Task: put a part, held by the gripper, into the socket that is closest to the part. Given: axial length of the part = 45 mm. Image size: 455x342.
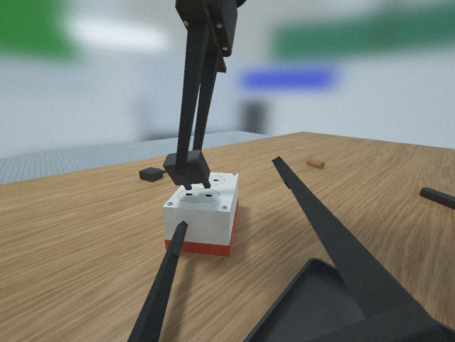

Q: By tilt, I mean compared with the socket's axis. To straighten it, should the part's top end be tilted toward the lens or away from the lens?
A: Away from the lens, 23 degrees.

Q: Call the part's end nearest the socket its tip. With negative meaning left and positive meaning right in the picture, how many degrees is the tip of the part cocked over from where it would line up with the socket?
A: 19°

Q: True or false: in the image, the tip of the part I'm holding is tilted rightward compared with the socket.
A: True

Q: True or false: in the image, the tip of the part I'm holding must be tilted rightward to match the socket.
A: False
